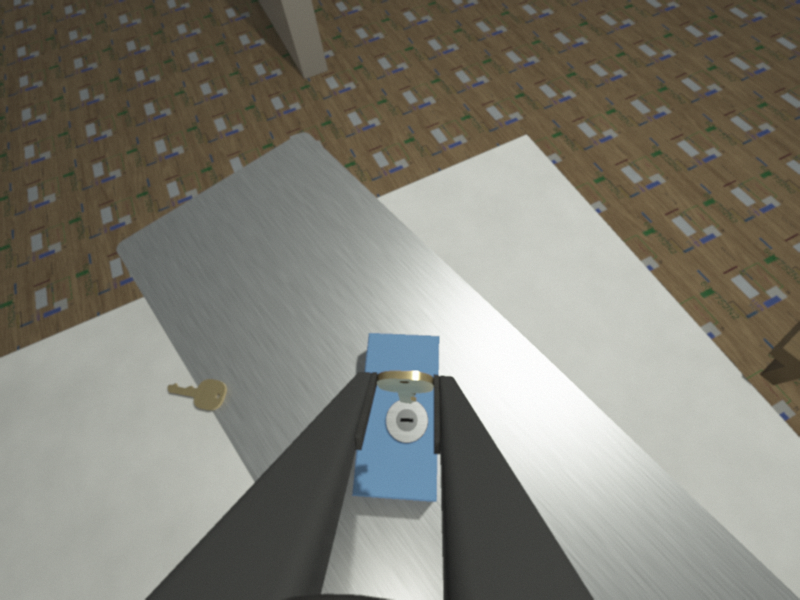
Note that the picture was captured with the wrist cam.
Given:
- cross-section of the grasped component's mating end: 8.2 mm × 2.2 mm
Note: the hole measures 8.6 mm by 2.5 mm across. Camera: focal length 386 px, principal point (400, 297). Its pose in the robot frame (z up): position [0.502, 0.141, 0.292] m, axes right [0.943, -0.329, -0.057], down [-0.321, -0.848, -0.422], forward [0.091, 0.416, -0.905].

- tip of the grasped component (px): (409, 401)
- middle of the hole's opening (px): (406, 420)
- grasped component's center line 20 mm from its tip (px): (407, 391)
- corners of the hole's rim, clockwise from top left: (400, 417), (413, 418), (413, 422), (400, 421)
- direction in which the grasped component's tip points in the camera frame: [0.06, 0.46, 0.89]

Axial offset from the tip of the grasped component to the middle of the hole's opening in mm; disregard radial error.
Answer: Unclear when looking along the axis: probably 61 to 88 mm. A side view would help.
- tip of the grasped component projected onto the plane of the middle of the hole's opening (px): (412, 420)
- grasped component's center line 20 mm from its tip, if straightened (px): (407, 393)

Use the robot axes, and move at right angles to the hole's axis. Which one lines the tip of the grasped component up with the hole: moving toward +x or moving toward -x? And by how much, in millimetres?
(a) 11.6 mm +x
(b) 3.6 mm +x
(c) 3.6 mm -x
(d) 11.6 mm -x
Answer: c

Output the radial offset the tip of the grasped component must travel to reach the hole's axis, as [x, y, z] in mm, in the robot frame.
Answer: [-3.6, 1.3, 0.0]

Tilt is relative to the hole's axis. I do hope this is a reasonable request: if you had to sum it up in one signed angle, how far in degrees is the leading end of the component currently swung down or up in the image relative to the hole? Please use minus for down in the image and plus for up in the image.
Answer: -2°

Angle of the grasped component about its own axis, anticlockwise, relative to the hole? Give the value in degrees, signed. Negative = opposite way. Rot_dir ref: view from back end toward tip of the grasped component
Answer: 0

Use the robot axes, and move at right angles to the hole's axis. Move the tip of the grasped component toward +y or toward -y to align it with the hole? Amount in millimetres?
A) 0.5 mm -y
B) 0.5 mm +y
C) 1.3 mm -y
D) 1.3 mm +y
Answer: D
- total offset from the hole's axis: 3.9 mm
